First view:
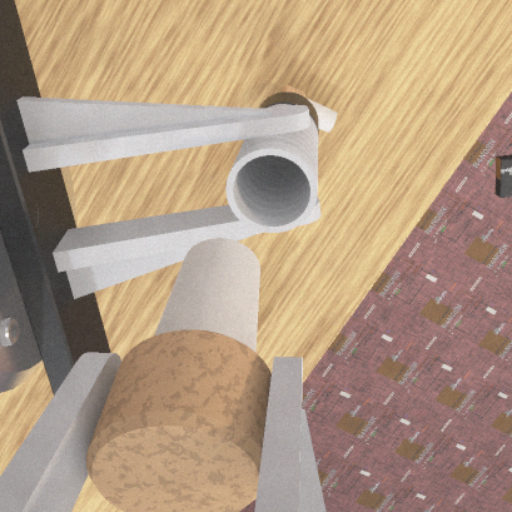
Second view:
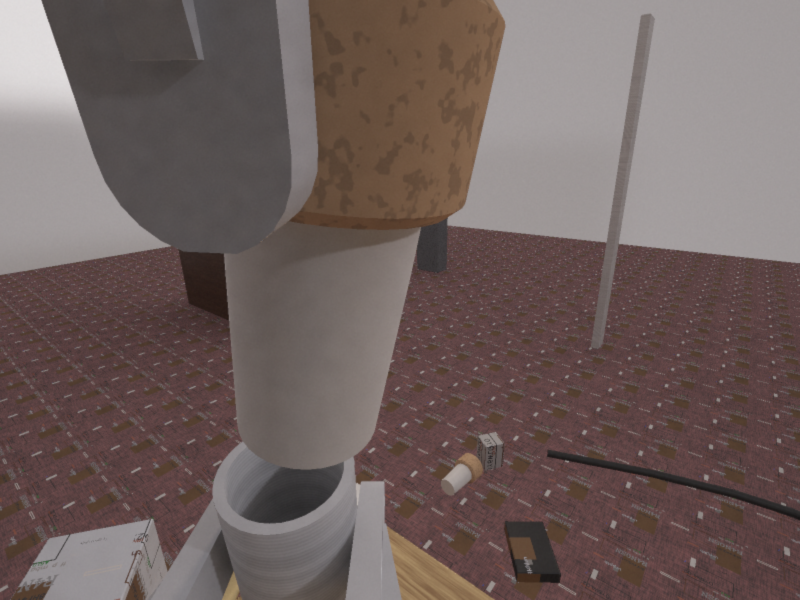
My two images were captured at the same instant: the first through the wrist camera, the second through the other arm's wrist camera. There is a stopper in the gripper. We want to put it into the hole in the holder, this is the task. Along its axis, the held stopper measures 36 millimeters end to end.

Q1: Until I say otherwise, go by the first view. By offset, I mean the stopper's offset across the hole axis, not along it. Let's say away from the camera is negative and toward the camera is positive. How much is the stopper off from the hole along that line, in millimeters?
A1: -9 mm
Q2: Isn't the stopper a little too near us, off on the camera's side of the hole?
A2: No
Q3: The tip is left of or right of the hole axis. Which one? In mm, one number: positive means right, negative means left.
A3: -5
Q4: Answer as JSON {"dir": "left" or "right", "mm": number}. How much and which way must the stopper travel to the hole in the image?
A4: {"dir": "right", "mm": 5}
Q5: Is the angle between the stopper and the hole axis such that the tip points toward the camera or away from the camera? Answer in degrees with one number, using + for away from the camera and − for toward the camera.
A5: -8.2
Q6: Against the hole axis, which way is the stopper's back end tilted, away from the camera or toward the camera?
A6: away
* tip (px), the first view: (221, 268)
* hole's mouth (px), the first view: (271, 191)
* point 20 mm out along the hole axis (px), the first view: (261, 240)
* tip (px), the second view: (309, 415)
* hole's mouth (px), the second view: (285, 470)
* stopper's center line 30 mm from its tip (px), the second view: (336, 82)
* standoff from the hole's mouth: 17 mm
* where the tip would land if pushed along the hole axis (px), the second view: (323, 526)
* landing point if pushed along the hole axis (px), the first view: (236, 224)
